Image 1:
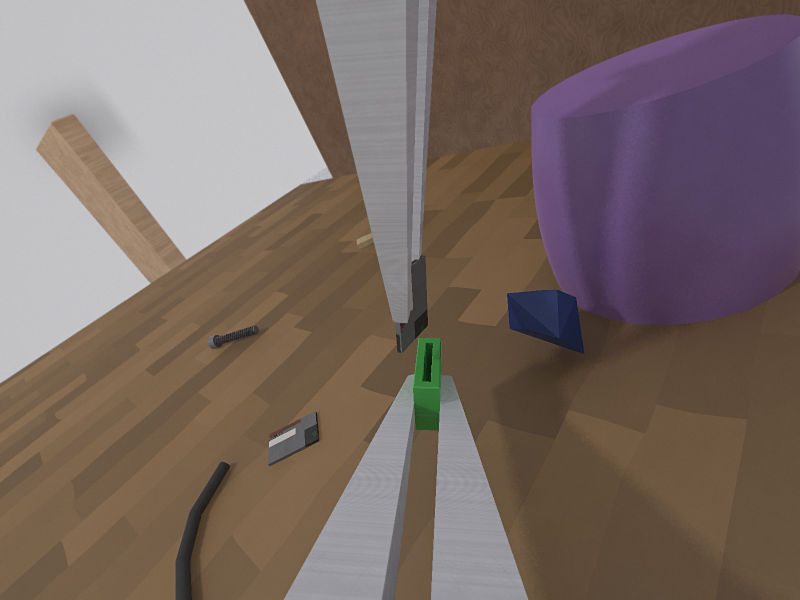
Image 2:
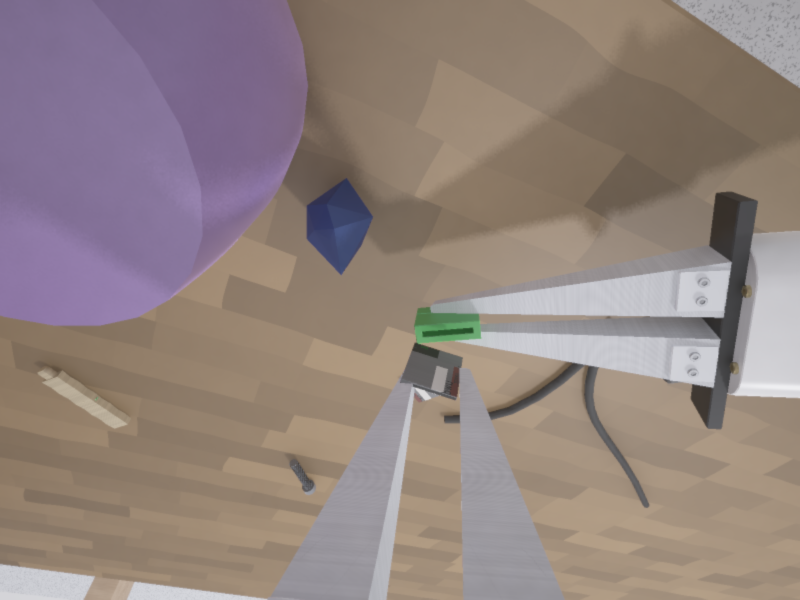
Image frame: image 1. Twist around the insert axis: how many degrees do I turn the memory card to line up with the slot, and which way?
22°, counterclockwise
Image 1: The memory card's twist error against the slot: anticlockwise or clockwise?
The twist error is clockwise.
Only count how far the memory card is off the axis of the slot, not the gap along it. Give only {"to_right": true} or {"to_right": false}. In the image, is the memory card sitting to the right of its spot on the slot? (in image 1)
{"to_right": false}
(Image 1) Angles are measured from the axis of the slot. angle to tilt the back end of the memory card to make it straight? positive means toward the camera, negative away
+5°
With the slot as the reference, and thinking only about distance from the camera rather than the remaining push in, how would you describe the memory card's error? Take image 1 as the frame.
Further from the camera than the target
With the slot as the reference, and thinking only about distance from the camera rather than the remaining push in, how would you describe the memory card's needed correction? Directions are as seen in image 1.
Closer to the camera
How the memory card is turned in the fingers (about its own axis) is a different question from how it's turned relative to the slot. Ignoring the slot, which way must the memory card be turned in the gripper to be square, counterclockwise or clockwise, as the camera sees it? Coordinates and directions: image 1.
It must be turned counterclockwise in the gripper.
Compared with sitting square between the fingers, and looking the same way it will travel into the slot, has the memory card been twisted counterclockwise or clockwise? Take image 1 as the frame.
clockwise
